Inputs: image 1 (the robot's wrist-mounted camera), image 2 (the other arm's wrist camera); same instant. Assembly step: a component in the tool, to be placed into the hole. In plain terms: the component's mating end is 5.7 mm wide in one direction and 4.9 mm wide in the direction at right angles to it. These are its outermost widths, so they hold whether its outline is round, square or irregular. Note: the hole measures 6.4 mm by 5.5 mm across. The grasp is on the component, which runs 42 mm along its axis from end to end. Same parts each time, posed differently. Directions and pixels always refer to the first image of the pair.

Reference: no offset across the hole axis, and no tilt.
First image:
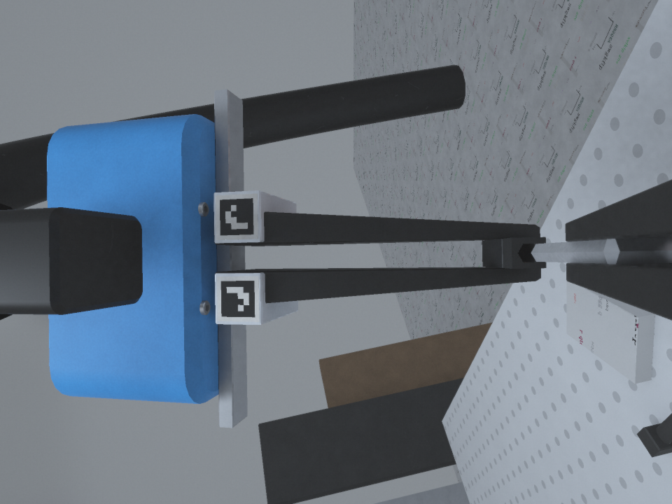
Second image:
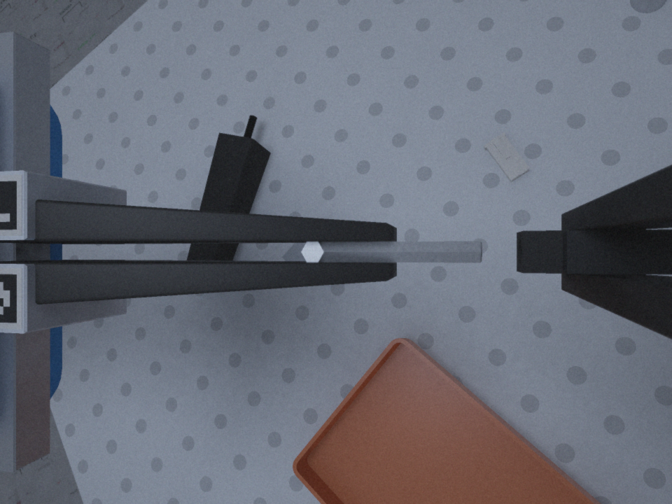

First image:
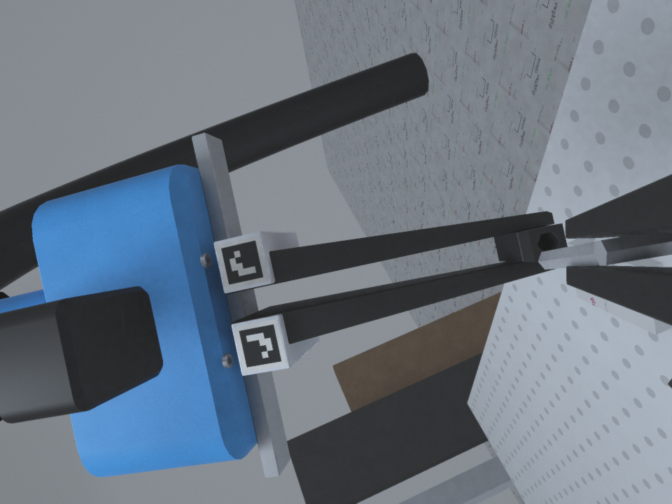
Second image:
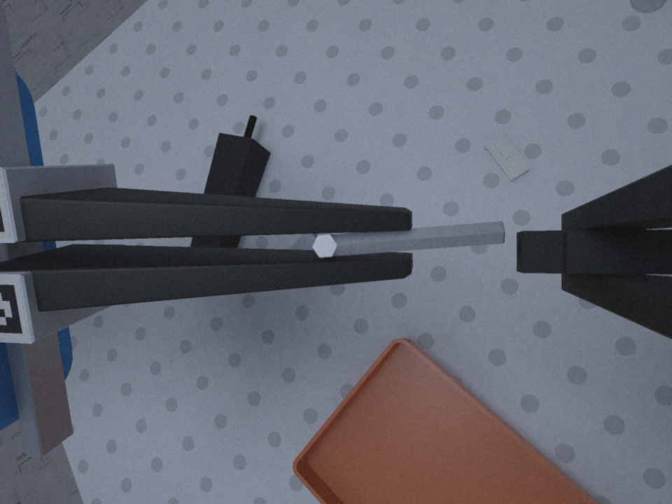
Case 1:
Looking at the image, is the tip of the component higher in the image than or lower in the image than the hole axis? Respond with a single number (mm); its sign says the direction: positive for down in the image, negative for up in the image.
5
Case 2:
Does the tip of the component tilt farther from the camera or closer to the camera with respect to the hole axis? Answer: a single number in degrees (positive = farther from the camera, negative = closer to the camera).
7
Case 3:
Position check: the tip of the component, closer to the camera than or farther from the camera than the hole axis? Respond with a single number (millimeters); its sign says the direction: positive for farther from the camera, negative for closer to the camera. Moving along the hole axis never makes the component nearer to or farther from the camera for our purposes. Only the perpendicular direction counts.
-2
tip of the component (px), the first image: [548, 259]

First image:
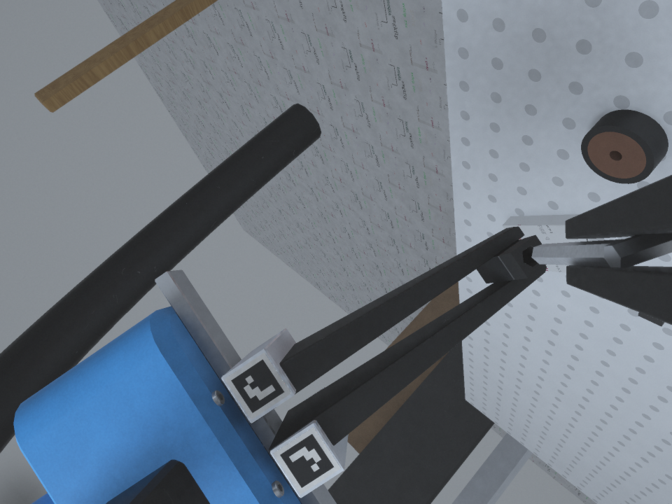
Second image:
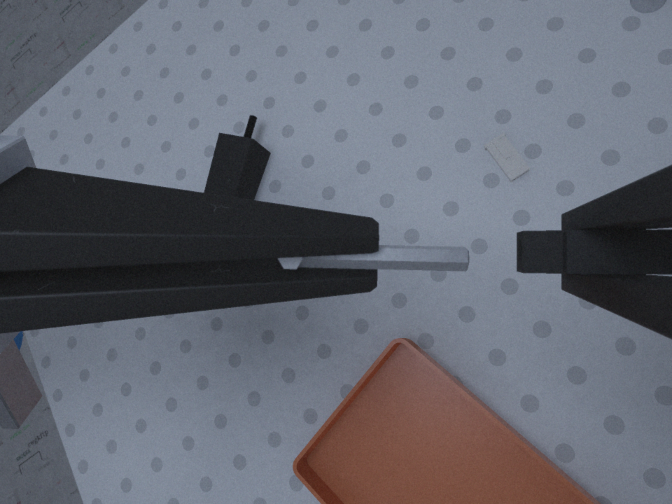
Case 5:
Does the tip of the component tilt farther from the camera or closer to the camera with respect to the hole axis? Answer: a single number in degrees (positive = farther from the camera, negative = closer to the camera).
9
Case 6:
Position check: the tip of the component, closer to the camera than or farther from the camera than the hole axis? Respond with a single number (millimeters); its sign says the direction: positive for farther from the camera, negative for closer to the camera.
-4
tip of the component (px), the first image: [540, 254]

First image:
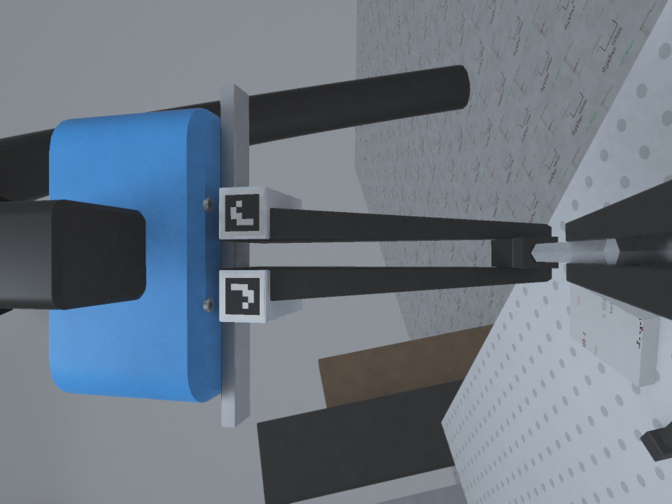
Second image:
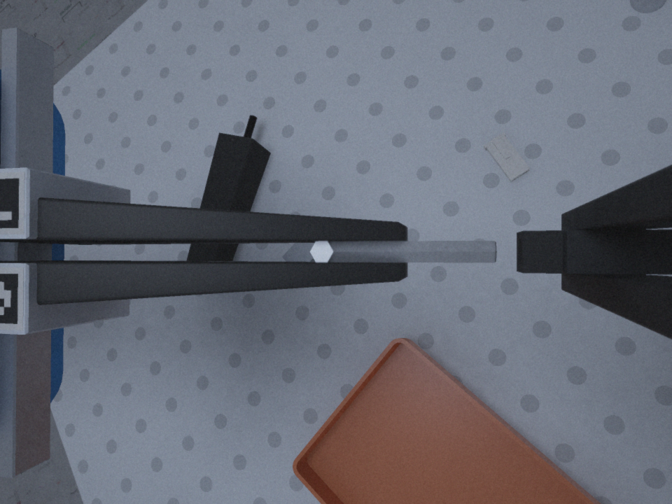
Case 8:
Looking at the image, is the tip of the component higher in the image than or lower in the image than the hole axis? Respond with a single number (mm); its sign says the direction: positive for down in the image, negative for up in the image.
0
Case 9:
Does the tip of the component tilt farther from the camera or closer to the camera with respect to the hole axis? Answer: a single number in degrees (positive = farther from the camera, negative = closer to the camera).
0
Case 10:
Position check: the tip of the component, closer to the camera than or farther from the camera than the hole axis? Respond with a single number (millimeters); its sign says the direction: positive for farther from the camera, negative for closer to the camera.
-2
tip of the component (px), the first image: [540, 252]
